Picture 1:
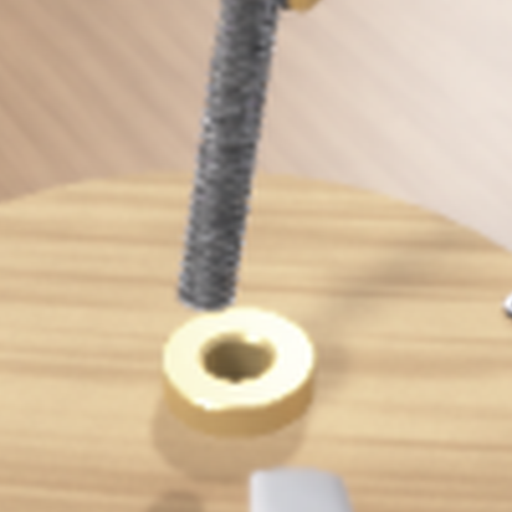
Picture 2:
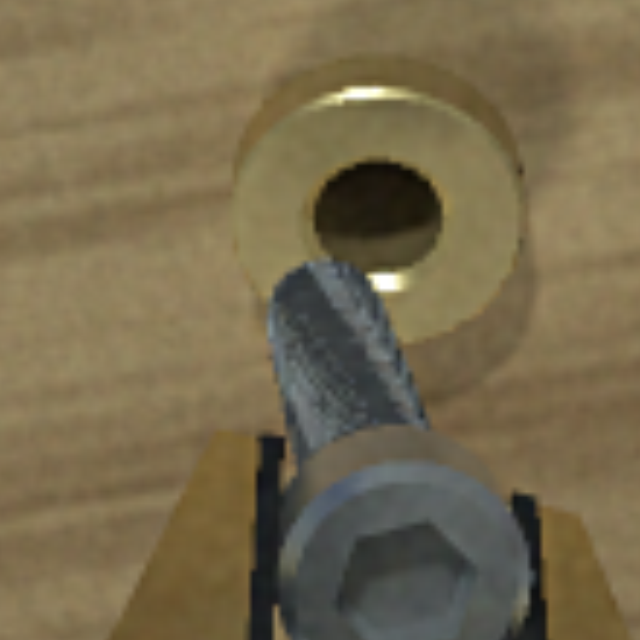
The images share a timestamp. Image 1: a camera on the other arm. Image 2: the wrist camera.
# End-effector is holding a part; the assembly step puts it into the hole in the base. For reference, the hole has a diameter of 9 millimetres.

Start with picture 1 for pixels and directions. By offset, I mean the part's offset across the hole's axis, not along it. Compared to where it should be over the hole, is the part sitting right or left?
left

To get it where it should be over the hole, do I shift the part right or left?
right

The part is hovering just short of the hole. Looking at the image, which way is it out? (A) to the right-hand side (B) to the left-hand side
B

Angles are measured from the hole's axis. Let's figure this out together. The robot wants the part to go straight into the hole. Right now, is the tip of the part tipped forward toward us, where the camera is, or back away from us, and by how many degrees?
Forward toward us, 14 degrees.

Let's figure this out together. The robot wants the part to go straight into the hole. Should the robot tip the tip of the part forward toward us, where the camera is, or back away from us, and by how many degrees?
Back away from us, 14 degrees.

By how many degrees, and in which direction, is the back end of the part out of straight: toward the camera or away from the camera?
14°, away from the camera

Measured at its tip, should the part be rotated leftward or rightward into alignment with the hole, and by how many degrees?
Rightward, 11°
